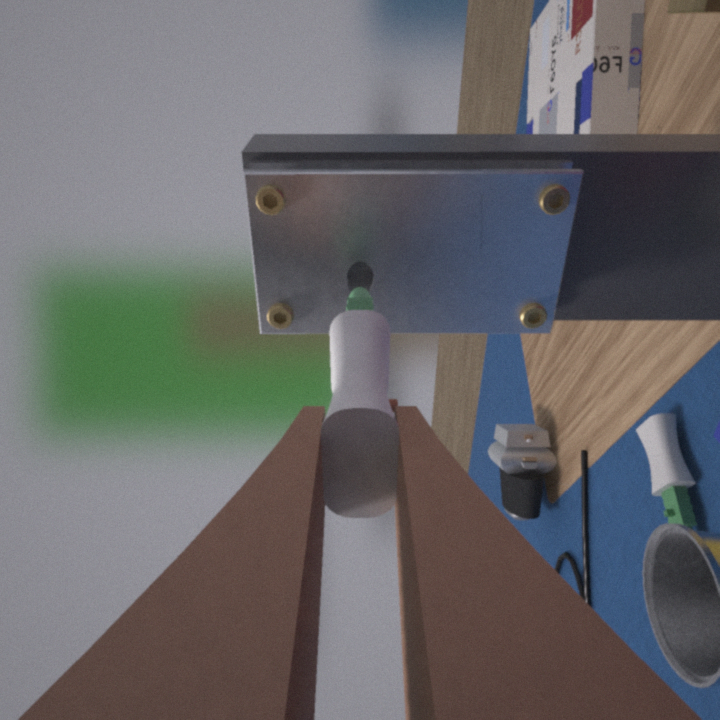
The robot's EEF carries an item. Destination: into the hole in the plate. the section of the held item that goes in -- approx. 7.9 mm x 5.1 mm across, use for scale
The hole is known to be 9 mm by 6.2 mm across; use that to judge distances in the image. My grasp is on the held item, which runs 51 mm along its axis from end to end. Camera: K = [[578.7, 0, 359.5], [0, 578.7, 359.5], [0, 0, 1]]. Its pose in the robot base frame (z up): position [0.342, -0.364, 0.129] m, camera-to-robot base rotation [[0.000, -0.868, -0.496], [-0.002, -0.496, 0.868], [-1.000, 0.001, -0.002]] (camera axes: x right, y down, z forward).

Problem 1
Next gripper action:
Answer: It's lined up and straight, so slide it straight in.
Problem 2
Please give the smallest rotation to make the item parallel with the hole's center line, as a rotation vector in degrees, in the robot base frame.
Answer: [0, 0, 0]
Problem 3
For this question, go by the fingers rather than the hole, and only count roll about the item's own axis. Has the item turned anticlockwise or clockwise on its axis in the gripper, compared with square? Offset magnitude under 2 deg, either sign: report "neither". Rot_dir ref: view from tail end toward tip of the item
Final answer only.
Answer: neither
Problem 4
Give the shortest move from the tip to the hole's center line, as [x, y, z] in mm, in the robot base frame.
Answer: [0.1, 0.0, -0.1]
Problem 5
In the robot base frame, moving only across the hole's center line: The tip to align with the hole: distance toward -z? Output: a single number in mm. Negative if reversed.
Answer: 0.1
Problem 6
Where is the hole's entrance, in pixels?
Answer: [360, 279]
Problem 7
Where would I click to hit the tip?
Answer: [360, 303]
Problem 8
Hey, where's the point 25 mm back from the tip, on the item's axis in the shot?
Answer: [360, 366]
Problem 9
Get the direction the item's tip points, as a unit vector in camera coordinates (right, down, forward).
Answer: [0.00, -0.53, 0.85]
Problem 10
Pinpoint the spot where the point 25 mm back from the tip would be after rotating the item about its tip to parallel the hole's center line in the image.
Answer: [360, 367]
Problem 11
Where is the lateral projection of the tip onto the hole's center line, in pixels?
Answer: [360, 302]
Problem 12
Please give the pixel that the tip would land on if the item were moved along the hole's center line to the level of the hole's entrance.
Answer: [359, 280]
